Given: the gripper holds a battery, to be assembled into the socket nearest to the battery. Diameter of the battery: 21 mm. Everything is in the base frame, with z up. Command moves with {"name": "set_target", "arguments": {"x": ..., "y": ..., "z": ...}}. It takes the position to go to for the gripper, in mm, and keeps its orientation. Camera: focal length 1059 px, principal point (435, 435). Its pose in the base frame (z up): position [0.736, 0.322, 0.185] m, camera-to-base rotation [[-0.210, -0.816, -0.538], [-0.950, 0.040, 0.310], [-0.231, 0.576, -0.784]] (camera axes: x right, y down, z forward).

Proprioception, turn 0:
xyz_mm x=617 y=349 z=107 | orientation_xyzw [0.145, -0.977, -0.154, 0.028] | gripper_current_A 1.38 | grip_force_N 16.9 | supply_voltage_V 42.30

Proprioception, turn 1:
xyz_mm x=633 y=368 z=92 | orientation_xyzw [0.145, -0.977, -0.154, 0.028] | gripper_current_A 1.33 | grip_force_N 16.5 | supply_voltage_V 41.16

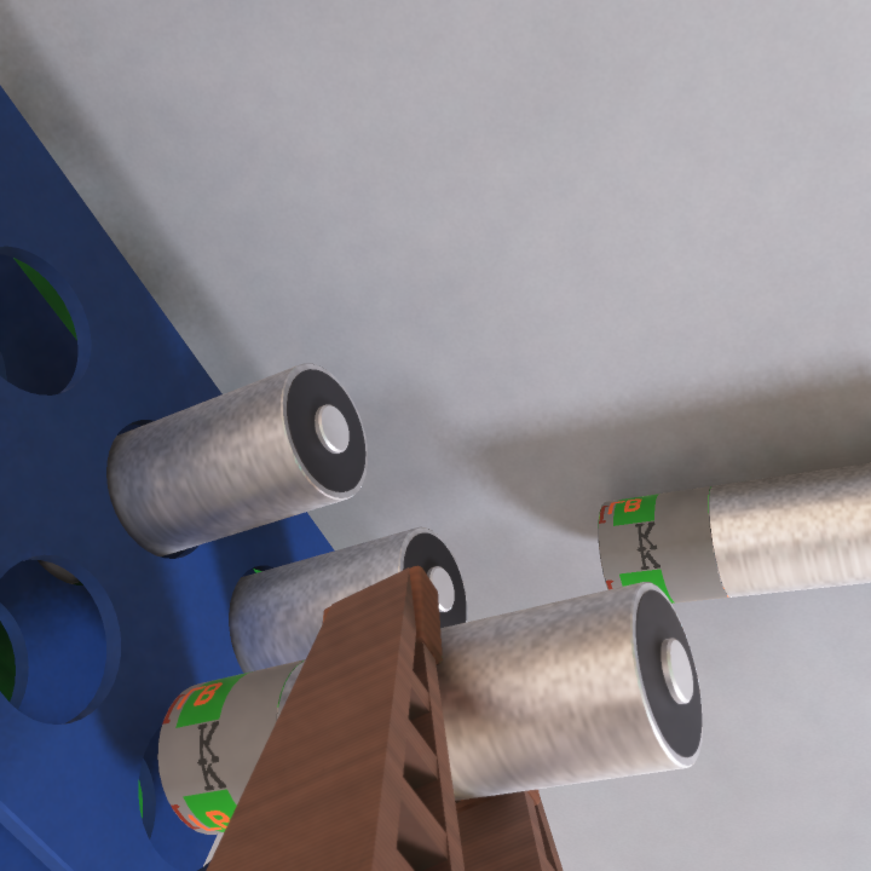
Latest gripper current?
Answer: 1.33 A
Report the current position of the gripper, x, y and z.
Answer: x=633 y=368 z=92
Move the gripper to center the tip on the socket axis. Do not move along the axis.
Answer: {"name": "set_target", "arguments": {"x": 627, "y": 366, "z": 91}}
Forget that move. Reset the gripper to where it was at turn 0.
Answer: {"name": "set_target", "arguments": {"x": 617, "y": 349, "z": 107}}
